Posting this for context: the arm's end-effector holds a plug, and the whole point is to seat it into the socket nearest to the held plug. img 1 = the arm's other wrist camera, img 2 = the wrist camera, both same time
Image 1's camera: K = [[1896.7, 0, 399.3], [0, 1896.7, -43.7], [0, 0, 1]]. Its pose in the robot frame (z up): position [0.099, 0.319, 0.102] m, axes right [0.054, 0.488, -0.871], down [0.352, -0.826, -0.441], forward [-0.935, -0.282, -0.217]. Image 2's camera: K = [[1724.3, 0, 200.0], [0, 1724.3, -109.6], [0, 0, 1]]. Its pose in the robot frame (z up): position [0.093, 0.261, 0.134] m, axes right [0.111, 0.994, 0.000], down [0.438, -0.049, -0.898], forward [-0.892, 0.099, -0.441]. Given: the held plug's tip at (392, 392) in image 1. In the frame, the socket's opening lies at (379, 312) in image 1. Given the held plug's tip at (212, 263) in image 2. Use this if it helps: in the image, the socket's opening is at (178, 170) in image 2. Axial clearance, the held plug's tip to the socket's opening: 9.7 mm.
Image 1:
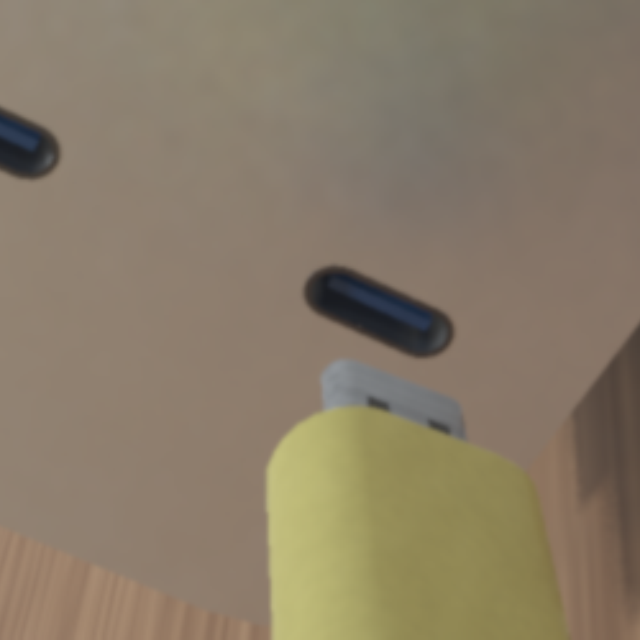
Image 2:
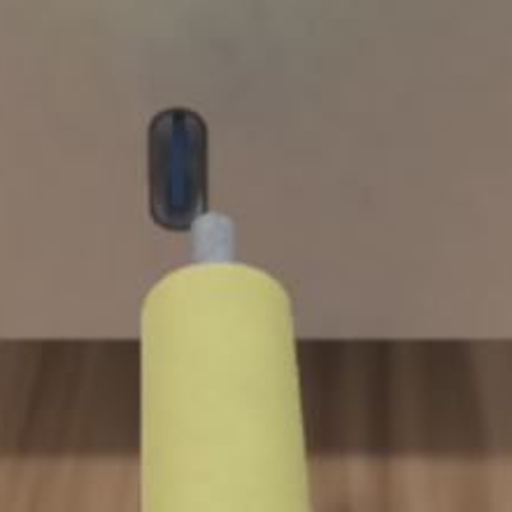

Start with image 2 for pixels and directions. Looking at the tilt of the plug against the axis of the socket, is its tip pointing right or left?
Left

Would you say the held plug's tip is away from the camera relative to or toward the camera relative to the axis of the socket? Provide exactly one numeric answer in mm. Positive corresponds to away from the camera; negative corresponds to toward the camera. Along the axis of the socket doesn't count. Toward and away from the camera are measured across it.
-0.3

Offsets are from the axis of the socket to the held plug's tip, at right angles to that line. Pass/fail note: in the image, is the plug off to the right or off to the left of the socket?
Off to the right

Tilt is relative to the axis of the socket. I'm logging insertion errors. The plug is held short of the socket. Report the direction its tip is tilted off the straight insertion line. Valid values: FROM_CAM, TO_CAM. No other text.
TO_CAM

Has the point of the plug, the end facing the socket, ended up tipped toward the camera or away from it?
Toward the camera
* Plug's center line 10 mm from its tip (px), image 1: (409, 527)
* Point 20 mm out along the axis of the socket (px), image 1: (375, 558)
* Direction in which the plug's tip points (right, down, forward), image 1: [-0.09, -0.46, 0.88]
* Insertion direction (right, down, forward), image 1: [0.00, -0.44, 0.90]
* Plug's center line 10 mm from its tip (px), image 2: (217, 394)
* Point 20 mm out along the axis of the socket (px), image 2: (173, 389)
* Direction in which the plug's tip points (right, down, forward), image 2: [-0.03, -0.52, 0.86]
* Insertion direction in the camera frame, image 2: [0.00, -0.44, 0.90]
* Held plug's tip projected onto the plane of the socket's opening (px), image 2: (211, 166)
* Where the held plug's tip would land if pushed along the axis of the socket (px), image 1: (392, 284)
